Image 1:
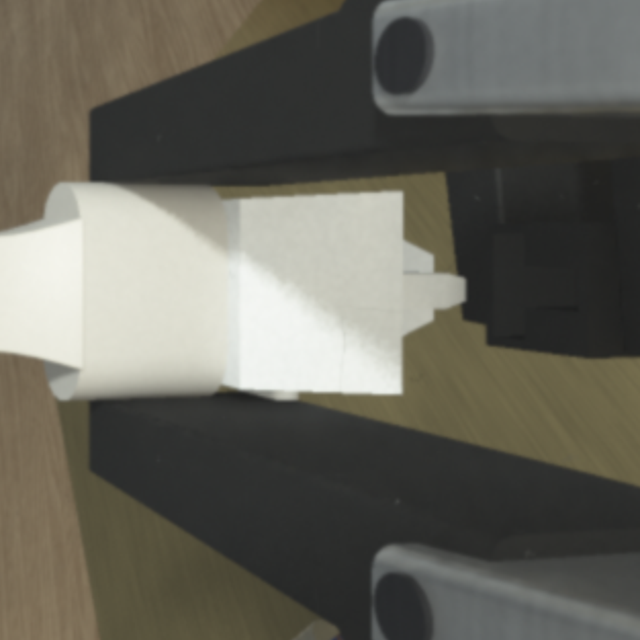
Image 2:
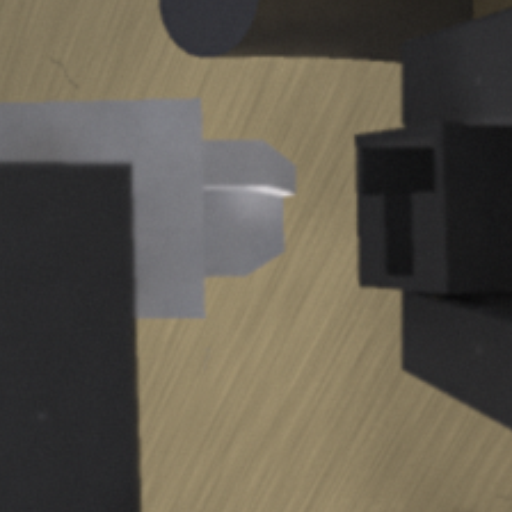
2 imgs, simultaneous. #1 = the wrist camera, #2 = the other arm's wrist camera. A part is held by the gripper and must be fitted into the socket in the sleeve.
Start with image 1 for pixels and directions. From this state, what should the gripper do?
It's lined up and straight, so guide it straight in.
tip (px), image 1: (441,288)
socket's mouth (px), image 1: (533,287)
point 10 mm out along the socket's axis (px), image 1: (456,288)
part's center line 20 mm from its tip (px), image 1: (277,289)
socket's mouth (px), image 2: (397,208)
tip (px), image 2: (277,209)
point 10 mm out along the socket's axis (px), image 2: (297,209)
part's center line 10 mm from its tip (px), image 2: (168,210)
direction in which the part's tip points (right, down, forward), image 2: [0.93, 0.01, 0.36]
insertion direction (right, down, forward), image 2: [0.93, 0.01, 0.36]
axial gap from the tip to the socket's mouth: 12 mm
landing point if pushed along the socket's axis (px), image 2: (397,208)
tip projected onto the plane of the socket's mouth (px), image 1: (533,287)
